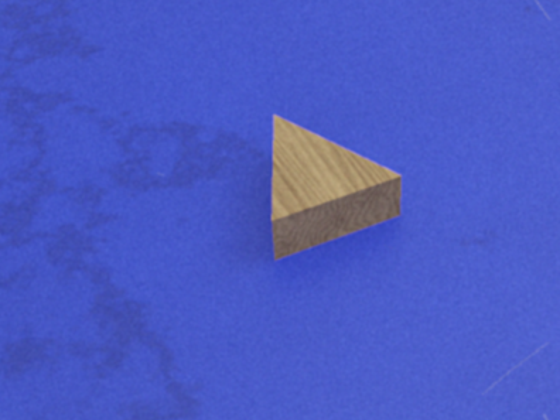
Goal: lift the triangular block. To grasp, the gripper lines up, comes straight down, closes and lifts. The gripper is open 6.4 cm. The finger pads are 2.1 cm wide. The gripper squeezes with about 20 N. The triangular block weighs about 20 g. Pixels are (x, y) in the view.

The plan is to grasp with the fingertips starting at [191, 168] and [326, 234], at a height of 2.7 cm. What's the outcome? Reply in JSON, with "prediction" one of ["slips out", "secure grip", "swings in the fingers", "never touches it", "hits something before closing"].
{"prediction": "never touches it"}
